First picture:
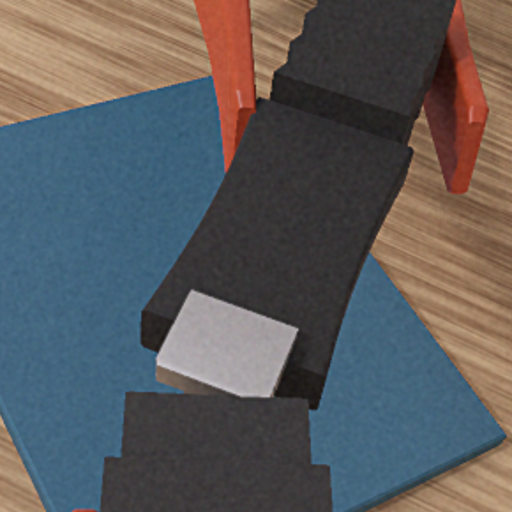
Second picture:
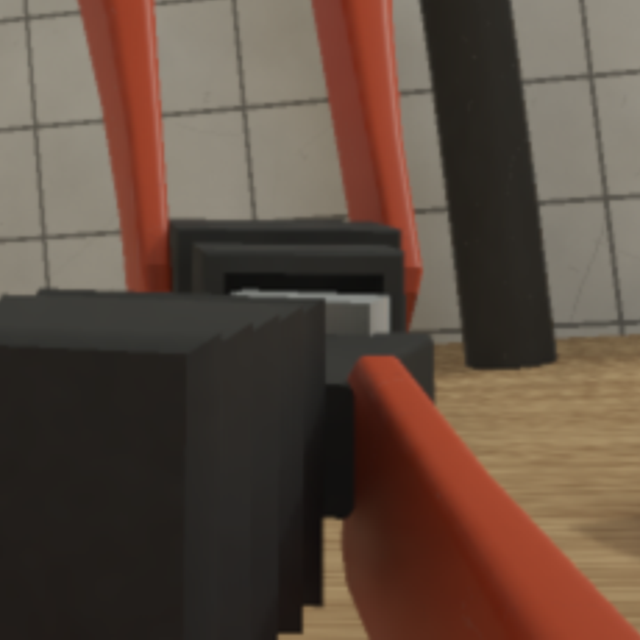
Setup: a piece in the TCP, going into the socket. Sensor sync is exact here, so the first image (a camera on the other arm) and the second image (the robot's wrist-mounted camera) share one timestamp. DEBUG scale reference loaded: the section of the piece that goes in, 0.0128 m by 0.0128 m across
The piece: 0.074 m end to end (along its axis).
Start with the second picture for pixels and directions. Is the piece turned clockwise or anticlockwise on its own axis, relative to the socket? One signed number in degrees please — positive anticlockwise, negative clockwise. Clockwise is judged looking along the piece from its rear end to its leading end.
0
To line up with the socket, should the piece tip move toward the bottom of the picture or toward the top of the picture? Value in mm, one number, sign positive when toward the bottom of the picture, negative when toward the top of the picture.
-0.5
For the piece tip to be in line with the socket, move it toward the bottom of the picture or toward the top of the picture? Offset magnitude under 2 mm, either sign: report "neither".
neither
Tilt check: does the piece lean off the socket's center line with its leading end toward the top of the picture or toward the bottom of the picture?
Down
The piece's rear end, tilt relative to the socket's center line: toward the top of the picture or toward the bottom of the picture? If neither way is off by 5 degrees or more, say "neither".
neither
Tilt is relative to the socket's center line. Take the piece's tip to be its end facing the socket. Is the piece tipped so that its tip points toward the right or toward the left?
Its tip points toward the right.
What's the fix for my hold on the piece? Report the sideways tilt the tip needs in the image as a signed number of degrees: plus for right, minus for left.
-21°
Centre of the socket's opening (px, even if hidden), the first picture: (210, 438)
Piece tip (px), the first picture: (206, 412)
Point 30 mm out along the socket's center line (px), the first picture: (213, 226)
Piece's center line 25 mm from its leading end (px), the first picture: (281, 249)
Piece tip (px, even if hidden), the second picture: (317, 368)
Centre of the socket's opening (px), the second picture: (304, 356)
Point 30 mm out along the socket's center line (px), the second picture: (374, 412)
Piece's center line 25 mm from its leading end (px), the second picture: (250, 402)
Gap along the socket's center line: 3.5 mm
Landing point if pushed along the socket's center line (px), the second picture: (310, 363)
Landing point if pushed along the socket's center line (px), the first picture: (205, 440)
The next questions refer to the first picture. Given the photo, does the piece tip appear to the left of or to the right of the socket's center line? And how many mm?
0.6 mm left
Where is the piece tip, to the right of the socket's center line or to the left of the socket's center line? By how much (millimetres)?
0.6 mm left
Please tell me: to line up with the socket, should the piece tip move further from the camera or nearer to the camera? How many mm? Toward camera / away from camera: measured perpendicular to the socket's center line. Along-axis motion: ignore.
0.5 mm nearer
